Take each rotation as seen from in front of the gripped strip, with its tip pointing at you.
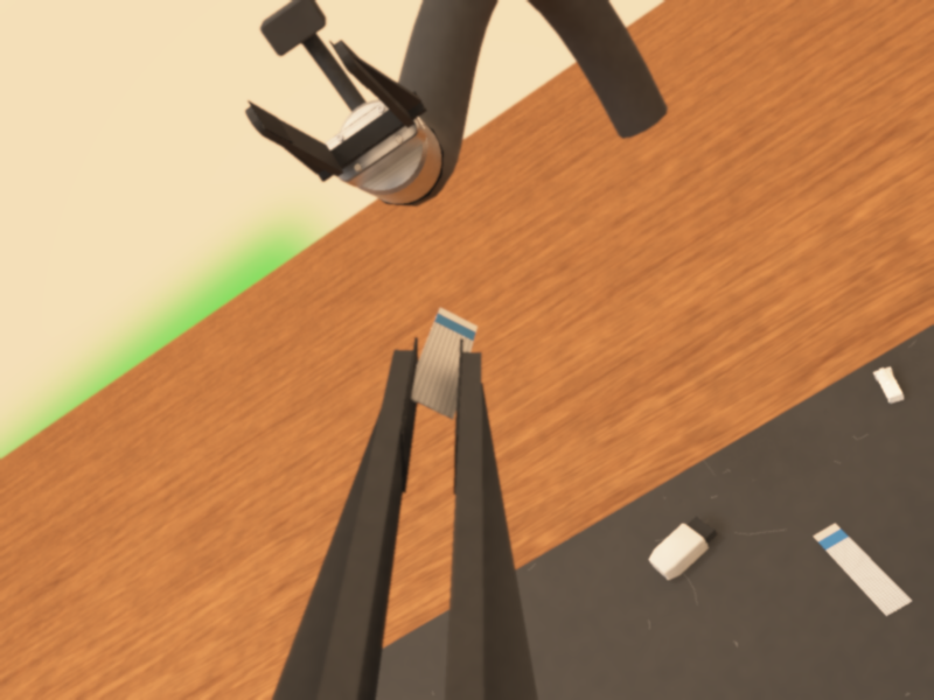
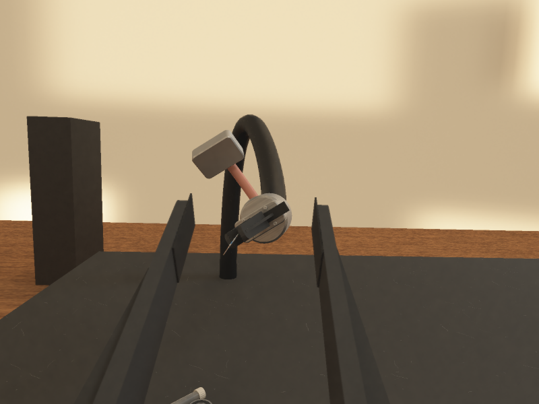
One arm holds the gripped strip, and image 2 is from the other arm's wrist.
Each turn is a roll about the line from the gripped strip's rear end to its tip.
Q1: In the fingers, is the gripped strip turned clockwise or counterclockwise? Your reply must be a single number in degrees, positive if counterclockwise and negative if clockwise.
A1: 25
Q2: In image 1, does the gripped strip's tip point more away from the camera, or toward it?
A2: away
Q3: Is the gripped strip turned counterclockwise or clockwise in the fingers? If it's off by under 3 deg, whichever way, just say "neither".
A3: counterclockwise
